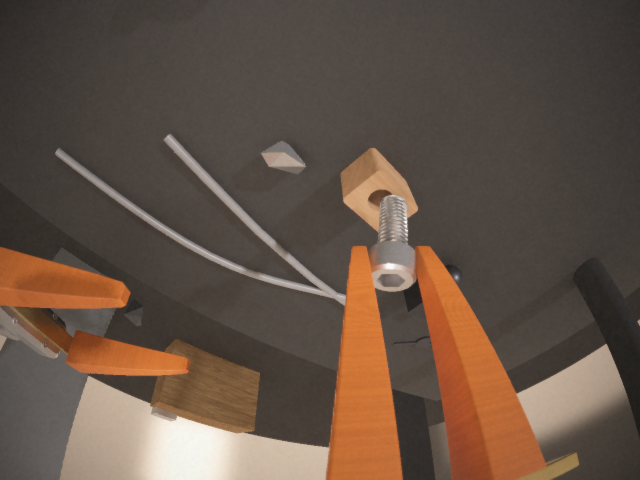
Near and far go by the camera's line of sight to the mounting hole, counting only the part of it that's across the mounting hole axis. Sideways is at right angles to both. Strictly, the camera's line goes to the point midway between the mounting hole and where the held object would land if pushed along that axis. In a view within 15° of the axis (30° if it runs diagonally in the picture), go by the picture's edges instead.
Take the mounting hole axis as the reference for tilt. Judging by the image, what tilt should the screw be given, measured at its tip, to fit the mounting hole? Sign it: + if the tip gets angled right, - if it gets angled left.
-13.8°
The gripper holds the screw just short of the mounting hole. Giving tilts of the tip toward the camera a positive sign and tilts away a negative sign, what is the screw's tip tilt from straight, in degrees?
+6.9°
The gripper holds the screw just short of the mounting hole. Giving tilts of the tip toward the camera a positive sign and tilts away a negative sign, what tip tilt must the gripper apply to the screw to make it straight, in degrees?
-6.9°
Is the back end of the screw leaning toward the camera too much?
No
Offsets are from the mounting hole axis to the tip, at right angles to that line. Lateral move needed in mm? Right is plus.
-6.8 mm
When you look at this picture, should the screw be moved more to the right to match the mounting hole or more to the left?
left
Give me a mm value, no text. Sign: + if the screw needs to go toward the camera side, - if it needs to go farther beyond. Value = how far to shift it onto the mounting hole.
-2.6
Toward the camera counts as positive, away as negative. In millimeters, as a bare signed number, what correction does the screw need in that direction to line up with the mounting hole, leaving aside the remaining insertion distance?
-2.6
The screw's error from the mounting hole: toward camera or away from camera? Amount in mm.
Toward camera, 2.6 mm.
